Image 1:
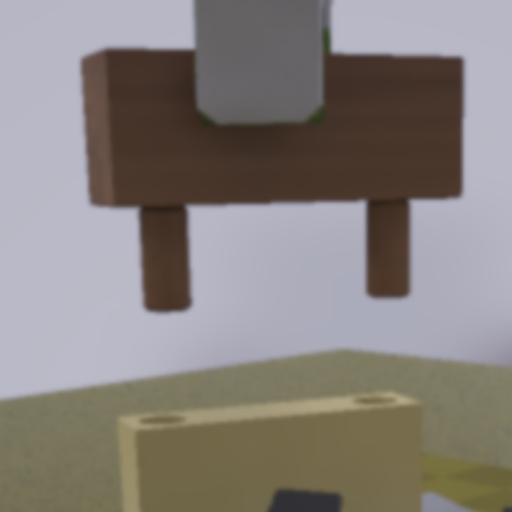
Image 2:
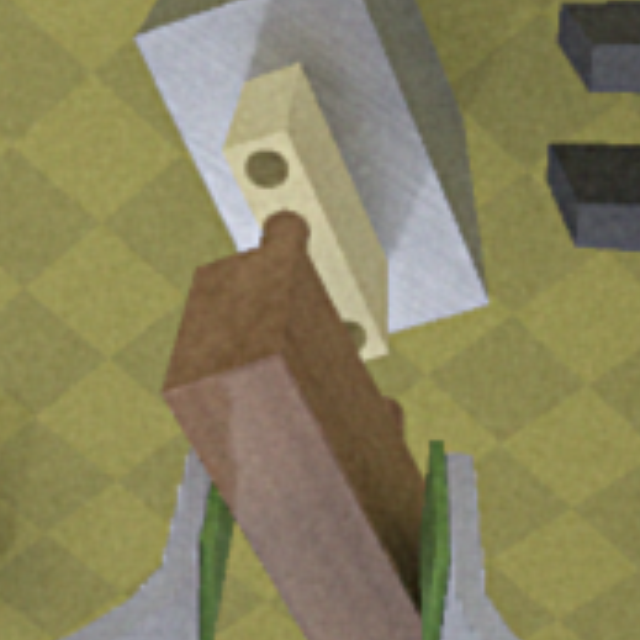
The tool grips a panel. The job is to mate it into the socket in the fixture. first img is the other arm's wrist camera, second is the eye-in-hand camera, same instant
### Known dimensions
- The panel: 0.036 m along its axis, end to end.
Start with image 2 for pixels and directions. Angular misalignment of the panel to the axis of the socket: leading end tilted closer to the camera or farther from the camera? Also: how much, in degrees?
farther, 1°
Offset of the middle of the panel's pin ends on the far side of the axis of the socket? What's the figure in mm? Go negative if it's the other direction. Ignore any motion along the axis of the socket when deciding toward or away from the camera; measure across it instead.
-2.8
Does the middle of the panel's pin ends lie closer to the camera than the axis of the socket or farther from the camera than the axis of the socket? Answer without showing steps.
closer
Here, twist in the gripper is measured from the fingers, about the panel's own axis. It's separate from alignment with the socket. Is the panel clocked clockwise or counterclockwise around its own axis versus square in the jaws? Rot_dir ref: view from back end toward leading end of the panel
counterclockwise
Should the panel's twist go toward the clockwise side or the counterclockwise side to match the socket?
clockwise
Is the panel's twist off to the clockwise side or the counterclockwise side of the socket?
counterclockwise
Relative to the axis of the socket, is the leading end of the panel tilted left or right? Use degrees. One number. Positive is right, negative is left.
-1
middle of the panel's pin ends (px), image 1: (282, 303)
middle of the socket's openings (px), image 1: (272, 410)
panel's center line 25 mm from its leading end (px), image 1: (278, 134)
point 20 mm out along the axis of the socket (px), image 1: (268, 285)
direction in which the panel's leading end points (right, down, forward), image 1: [0.01, 0.97, 0.26]
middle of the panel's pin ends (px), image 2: (335, 322)
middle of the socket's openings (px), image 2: (307, 255)
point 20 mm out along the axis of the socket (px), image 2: (295, 345)
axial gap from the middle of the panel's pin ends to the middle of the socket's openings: 17.7 mm
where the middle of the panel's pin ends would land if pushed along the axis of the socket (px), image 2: (341, 245)
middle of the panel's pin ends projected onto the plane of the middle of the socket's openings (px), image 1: (285, 416)
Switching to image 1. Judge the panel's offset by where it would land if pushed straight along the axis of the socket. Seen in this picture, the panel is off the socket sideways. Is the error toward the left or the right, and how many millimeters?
Toward the right, 2.1 mm
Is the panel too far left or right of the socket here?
right
